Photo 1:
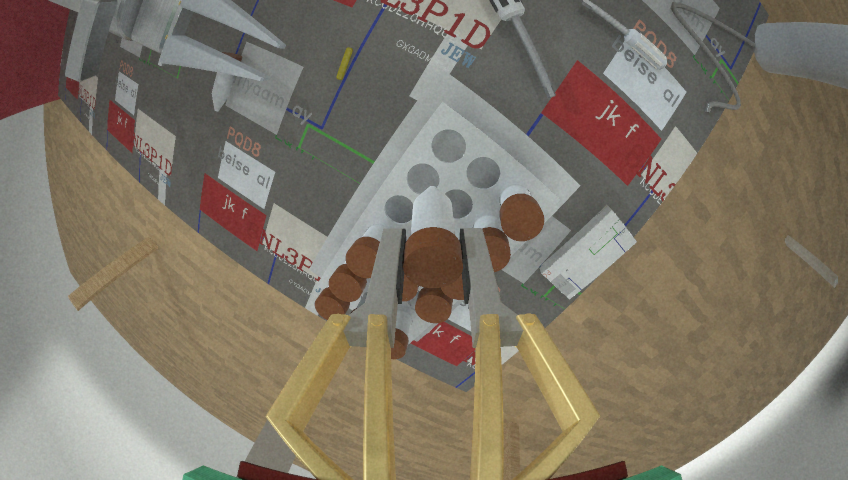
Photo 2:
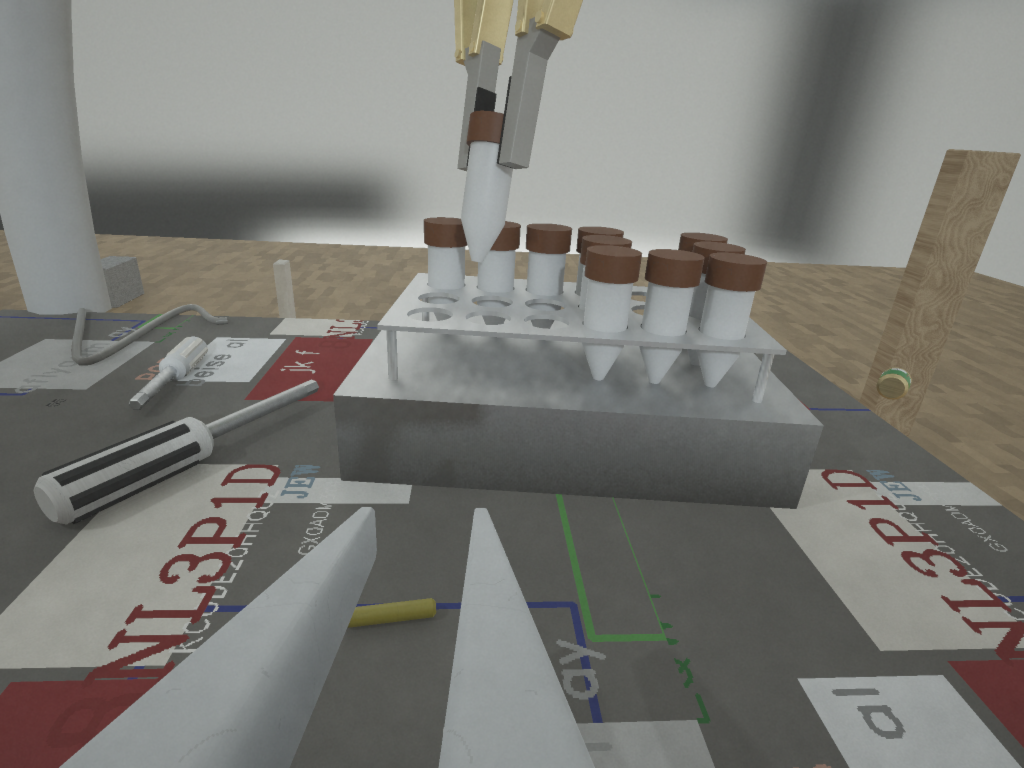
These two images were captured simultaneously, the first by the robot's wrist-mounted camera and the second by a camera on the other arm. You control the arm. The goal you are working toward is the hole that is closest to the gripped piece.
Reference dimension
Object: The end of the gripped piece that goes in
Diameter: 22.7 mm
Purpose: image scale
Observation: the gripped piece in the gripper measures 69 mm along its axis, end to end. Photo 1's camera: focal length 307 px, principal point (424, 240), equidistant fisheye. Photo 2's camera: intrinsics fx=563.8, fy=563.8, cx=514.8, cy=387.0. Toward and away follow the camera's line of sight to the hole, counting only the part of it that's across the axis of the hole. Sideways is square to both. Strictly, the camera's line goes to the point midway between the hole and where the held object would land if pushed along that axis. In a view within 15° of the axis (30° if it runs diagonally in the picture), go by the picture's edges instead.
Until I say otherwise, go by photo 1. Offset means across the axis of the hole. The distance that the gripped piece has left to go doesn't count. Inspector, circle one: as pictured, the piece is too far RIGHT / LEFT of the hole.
Right
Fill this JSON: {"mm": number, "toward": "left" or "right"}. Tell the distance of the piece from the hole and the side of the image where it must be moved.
{"mm": 8.8, "toward": "left"}
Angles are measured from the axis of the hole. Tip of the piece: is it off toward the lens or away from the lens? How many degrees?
Toward the lens, 8°
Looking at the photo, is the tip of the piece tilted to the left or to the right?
To the left.
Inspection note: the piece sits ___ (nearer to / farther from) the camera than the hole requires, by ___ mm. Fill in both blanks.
Nearer to, 6.1 mm
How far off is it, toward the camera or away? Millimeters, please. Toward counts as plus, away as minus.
+6.1 mm
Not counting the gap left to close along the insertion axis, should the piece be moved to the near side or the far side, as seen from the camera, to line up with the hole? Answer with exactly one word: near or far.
far
